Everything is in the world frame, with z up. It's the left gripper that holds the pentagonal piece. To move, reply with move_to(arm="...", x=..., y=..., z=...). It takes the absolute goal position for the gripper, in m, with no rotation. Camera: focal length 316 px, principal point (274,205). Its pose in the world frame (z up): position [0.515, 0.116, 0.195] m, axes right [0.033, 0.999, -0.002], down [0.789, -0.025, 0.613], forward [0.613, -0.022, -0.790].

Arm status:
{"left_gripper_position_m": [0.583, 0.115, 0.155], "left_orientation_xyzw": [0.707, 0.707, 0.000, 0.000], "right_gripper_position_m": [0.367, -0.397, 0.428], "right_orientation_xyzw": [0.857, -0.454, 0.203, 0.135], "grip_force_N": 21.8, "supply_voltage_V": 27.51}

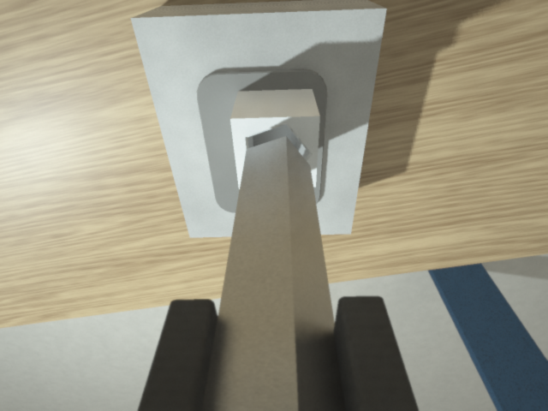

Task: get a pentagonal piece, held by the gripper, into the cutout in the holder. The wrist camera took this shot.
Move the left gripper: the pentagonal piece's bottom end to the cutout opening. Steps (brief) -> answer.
Now at [0.583, 0.115, 0.155]
Move by [0.000, 0.000, -0.008]
x: 0.583 + 0.000 = 0.583
y: 0.115 + 0.000 = 0.115
z: 0.155 - 0.008 = 0.147
So: move_to(arm="left", x=0.583, y=0.115, z=0.147)
